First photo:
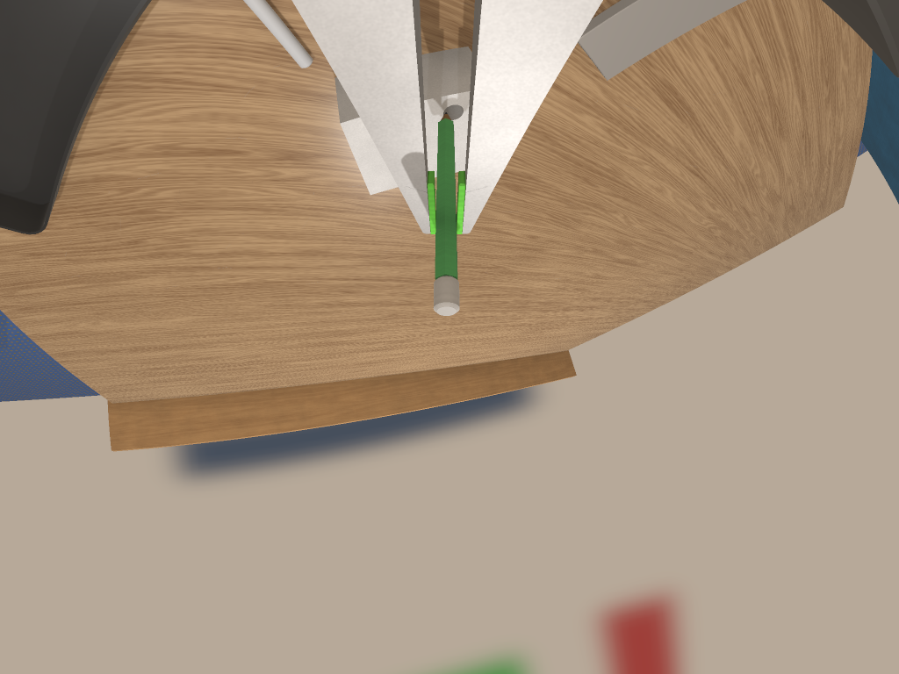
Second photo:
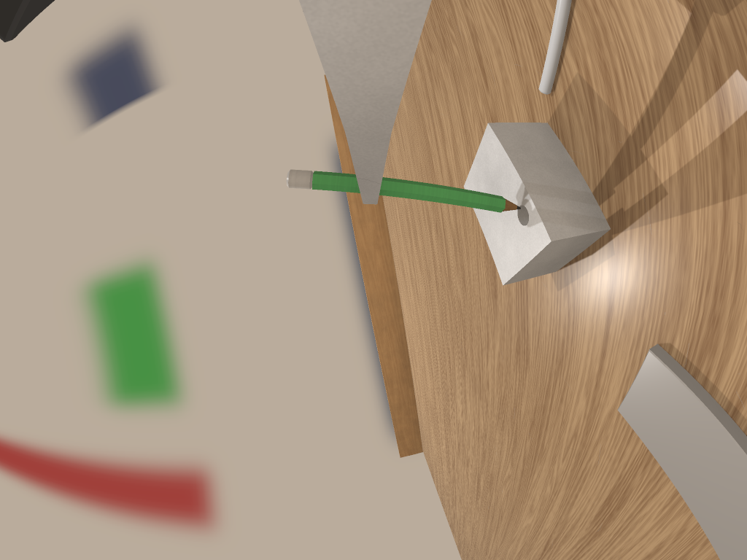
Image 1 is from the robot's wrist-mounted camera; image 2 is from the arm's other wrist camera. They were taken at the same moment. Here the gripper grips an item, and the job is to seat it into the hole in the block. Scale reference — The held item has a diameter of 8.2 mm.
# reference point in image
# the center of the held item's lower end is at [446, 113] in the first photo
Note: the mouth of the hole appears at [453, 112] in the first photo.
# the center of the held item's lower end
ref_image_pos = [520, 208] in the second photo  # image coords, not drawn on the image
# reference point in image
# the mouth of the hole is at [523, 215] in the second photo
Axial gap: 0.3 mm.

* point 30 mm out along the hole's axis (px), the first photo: [470, 152]
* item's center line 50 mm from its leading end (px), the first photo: [446, 176]
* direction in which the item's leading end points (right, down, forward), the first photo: [-0.01, -0.92, 0.40]
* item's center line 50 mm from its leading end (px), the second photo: [427, 192]
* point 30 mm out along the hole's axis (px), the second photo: [471, 224]
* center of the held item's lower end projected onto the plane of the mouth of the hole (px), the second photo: [520, 208]
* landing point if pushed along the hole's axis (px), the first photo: [446, 112]
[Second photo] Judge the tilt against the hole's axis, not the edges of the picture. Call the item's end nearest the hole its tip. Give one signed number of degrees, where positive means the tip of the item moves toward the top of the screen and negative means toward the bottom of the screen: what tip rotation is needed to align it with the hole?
16.2
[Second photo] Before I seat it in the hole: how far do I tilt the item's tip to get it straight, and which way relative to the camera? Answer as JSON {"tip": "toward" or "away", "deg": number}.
{"tip": "toward", "deg": 1.9}
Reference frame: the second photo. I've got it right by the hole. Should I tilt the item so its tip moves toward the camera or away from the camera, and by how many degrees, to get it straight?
Tip toward the camera, 1.9°
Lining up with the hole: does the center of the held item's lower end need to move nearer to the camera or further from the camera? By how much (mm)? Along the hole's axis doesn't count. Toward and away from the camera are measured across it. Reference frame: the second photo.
nearer, 1 mm
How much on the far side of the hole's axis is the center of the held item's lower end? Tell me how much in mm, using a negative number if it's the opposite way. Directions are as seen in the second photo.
1
